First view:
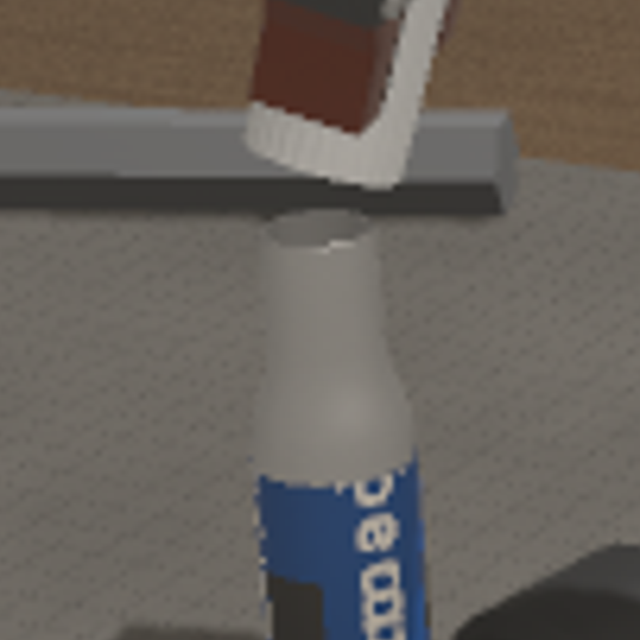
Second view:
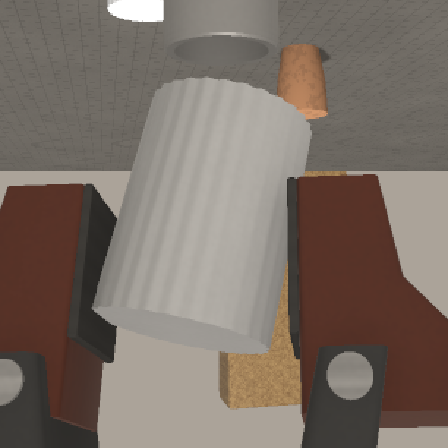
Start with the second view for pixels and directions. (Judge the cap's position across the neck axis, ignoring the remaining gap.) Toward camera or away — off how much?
2 mm toward the camera.
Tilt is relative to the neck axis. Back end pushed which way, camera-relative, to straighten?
Away from the camera.
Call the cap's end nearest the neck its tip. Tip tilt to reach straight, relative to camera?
15° toward the camera.
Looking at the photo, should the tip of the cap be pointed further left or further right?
It should be pointed further left.
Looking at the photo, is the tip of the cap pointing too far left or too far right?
It's pointing too far right.
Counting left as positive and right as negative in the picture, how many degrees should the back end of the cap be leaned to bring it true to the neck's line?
-13°
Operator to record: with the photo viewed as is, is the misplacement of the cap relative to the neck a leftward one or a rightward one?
Rightward
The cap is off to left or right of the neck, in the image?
Right
